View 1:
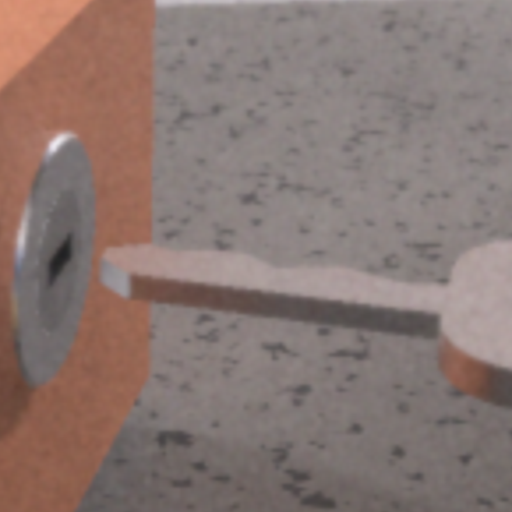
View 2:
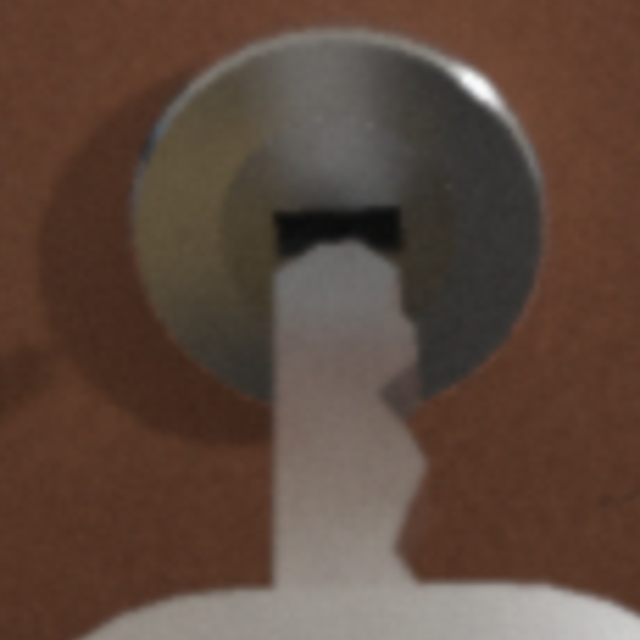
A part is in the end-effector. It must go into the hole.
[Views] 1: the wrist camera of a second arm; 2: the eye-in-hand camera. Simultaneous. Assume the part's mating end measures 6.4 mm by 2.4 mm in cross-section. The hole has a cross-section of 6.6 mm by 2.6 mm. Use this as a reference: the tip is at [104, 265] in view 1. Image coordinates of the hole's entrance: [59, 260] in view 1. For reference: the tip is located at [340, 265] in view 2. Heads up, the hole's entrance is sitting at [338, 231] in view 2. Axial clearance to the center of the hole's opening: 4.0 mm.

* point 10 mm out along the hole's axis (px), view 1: [172, 275]
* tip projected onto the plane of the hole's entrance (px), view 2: [338, 230]
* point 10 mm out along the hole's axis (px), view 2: [345, 325]
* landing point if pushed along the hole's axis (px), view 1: [59, 259]
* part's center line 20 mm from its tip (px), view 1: [337, 295]
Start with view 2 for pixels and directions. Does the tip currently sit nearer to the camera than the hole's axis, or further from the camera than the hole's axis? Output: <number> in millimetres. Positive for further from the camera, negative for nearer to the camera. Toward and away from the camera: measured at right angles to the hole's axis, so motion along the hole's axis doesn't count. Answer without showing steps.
0
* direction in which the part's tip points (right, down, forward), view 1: [-0.97, -0.11, 0.20]
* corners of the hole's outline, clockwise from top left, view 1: [71, 230], [71, 257], [47, 291], [46, 263]
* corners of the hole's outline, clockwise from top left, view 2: [272, 210], [400, 205], [403, 252], [276, 257]
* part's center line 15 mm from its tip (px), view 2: [351, 425]
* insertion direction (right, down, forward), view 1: [-0.97, -0.11, 0.19]
